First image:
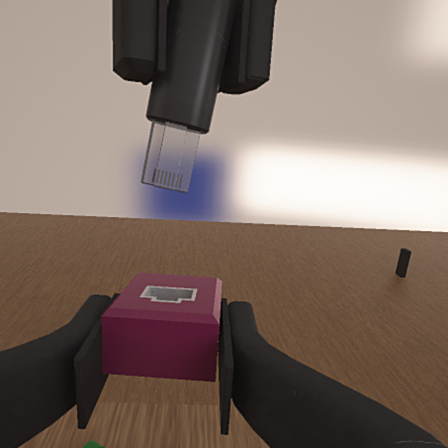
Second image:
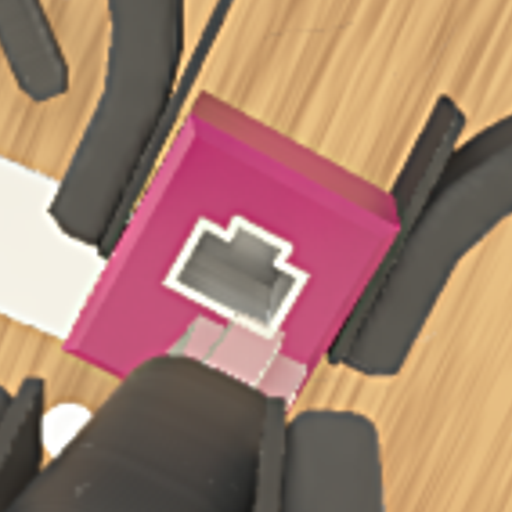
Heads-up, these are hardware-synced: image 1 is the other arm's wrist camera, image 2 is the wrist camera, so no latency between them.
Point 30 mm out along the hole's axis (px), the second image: [217, 378]
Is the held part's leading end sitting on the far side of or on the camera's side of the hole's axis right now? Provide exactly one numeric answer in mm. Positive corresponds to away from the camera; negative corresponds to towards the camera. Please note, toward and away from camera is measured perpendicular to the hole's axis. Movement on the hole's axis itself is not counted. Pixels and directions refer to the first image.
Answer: -1
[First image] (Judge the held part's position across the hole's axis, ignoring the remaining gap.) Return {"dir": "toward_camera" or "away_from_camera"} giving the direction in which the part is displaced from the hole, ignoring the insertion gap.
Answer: {"dir": "toward_camera"}
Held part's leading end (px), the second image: [241, 369]
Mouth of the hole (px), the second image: [236, 279]
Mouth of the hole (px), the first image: [169, 293]
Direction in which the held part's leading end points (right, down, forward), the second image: [0.15, -0.24, 0.96]
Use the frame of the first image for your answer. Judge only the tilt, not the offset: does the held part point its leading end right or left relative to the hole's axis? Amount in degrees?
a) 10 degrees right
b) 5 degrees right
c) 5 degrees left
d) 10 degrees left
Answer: d
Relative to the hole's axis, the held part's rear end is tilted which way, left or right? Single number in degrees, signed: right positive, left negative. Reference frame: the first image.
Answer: 10
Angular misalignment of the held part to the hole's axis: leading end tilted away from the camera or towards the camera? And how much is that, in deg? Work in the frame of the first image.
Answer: 1 degree towards
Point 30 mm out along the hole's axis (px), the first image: [173, 180]
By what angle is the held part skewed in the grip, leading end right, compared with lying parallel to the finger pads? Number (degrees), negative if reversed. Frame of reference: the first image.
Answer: -10
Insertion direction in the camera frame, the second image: [-0.01, -0.28, 0.96]
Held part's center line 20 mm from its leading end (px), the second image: [187, 448]
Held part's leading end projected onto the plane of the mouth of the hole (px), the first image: [162, 294]
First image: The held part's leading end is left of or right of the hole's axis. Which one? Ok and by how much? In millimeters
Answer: 2 mm left
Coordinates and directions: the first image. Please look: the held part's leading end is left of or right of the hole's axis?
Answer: Left
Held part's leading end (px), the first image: [164, 187]
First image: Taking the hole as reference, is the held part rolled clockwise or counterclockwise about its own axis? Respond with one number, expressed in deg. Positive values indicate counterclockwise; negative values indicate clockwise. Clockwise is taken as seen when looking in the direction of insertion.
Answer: 6
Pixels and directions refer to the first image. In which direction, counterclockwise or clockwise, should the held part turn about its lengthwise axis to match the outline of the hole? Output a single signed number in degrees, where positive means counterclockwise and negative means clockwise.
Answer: -6
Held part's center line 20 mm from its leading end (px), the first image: [181, 105]
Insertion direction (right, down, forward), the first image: [-0.05, 0.97, 0.22]
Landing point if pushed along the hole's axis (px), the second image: [255, 277]
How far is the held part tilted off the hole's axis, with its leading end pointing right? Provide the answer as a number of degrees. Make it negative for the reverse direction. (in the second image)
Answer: 10
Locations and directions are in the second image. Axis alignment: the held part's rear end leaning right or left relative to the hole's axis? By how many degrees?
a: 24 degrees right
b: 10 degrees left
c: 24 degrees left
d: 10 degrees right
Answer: b
